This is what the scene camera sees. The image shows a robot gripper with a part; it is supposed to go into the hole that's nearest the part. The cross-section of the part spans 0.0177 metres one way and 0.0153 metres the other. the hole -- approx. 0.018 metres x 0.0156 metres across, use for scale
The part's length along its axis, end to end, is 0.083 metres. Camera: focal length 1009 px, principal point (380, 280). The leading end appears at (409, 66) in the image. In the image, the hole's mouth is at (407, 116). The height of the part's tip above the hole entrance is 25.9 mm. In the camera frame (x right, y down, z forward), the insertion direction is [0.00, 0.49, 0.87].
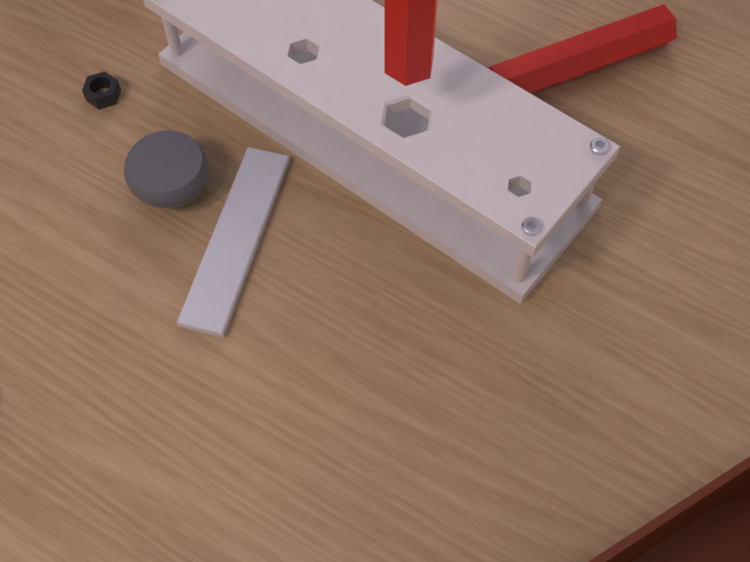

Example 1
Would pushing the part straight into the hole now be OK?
Yes. It's lined up and straight, so push it straight in.
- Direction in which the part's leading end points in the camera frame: [0.00, 0.48, 0.88]
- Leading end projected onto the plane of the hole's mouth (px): (407, 115)
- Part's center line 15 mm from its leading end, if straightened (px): (410, 35)
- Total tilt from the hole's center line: 0 degrees
